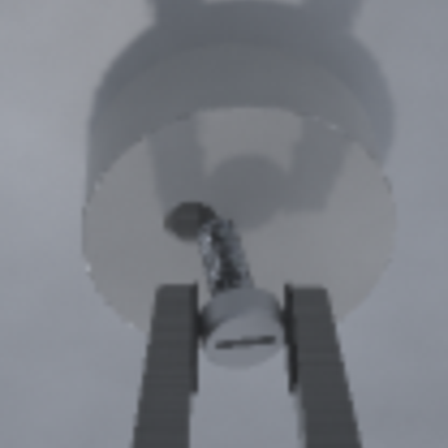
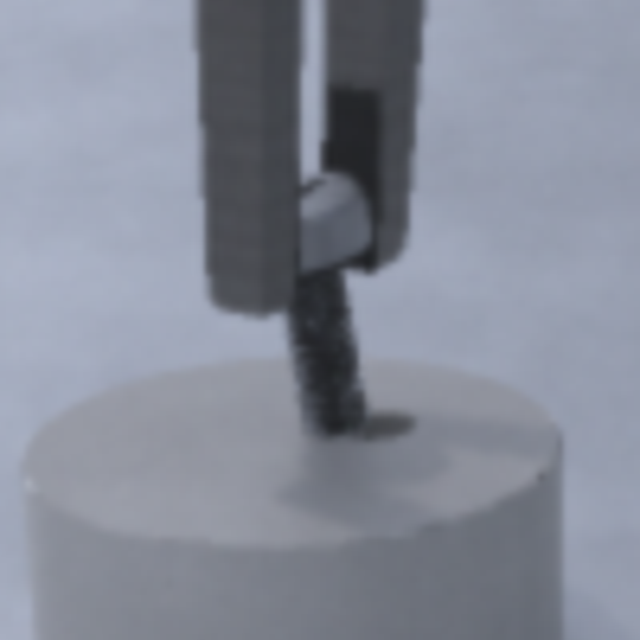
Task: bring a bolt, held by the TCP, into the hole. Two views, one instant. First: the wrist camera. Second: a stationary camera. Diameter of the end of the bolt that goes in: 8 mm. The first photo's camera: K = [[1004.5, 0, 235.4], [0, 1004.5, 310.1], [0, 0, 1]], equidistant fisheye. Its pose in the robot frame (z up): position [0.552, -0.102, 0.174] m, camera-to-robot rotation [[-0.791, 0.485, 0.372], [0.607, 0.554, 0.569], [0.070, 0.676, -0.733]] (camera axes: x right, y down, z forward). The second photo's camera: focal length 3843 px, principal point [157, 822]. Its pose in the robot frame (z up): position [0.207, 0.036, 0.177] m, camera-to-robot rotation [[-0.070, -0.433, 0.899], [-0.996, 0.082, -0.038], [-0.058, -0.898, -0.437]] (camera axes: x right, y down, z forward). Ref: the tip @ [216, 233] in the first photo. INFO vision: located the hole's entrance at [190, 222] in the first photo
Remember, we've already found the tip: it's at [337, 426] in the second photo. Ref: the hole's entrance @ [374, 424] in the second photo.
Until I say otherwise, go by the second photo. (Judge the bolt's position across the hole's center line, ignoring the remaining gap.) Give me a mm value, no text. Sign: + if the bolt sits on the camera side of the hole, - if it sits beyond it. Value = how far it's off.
3.1
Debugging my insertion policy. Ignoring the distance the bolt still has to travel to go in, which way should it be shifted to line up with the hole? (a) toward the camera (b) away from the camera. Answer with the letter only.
b
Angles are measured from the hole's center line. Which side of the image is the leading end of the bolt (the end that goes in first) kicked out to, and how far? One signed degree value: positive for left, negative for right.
-7°
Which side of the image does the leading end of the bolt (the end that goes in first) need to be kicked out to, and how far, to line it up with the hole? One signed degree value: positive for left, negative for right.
7°
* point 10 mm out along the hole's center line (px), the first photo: [192, 256]
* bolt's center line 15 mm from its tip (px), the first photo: [231, 288]
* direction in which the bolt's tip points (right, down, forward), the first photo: [-0.19, -0.72, 0.67]
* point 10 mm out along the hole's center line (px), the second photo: [371, 341]
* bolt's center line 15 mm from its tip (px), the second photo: [315, 305]
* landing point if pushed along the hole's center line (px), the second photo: [337, 435]
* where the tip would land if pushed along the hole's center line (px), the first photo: [216, 229]
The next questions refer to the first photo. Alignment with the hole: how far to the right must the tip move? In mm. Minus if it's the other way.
-4.7
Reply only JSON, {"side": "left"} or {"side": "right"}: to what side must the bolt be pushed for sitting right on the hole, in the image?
{"side": "left"}
